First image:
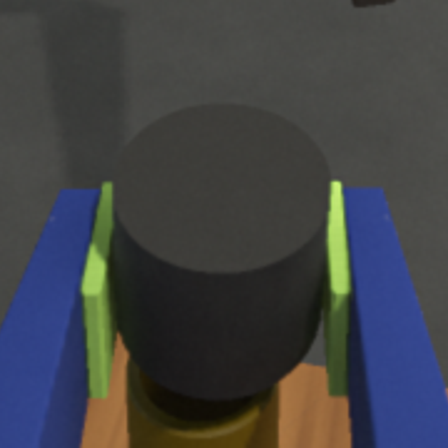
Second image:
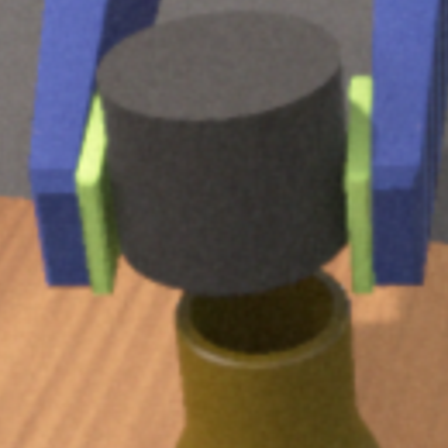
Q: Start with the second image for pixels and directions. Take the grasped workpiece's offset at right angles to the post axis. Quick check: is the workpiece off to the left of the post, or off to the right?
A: It's off to the left.
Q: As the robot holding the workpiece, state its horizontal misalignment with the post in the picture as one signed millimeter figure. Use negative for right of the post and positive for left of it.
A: +2 mm
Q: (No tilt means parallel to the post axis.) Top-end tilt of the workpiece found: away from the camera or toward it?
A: The top end is tilted 6° away from the camera.
